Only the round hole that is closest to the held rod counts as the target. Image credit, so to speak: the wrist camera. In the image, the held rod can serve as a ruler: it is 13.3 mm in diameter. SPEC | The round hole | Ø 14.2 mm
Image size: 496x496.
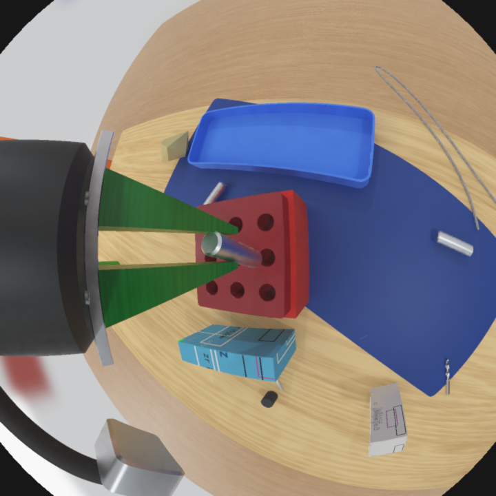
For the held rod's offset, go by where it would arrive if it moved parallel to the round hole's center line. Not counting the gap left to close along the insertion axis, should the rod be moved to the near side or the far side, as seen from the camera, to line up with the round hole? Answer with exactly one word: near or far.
near
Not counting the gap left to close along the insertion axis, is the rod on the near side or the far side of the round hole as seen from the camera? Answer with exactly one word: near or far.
far
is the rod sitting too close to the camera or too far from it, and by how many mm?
too far from the camera, 4.6 mm
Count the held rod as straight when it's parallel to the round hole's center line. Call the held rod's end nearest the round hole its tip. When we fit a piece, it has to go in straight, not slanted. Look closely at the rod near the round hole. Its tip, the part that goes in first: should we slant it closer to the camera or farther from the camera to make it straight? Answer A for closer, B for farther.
A
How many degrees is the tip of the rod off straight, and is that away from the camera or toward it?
2.0°, away from the camera
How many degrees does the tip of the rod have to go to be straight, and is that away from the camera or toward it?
2.0°, toward the camera
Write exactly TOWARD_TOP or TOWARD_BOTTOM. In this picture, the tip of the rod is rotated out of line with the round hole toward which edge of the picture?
TOWARD_BOTTOM
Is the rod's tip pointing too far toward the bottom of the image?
Yes
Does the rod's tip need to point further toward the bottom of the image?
No
